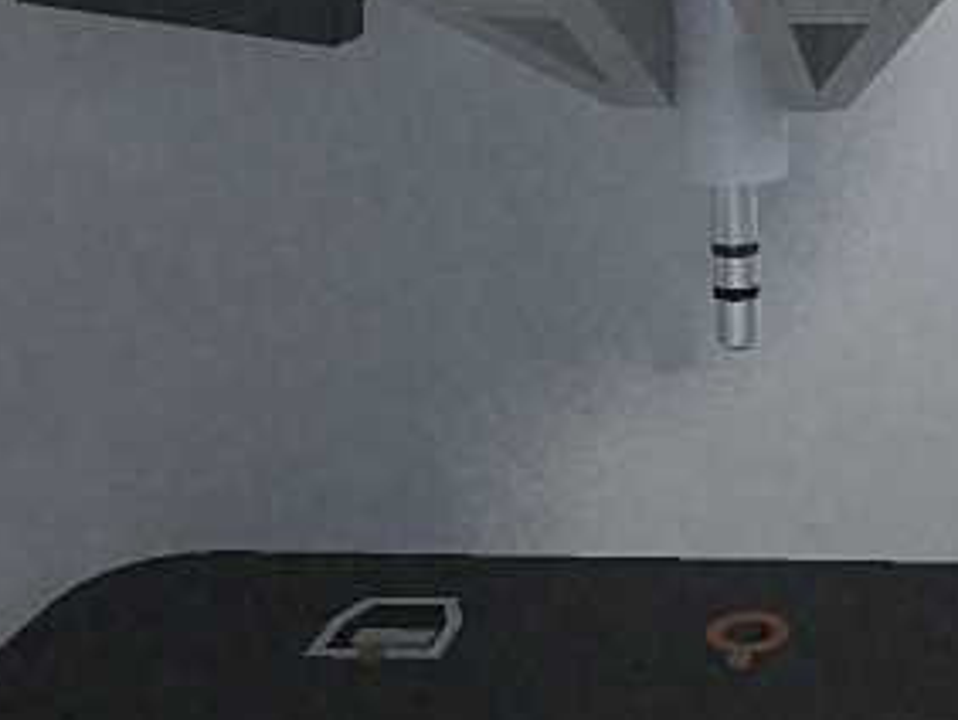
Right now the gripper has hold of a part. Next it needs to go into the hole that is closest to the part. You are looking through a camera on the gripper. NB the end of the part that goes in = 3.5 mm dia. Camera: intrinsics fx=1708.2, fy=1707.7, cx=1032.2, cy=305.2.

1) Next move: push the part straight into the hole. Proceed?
Yes. It's lined up and straight, so guide it straight in.
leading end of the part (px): (738, 345)
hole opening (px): (748, 632)
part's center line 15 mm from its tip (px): (732, 159)
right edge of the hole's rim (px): (773, 630)
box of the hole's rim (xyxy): [723, 620, 773, 644]
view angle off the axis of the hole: 62°
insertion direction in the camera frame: [-0.02, 0.95, 0.31]
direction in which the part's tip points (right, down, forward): [-0.02, 0.95, 0.31]
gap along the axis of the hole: 25.3 mm
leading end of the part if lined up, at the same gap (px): (738, 345)
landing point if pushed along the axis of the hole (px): (748, 631)
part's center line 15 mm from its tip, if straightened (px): (732, 159)
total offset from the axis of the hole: 0.1 mm
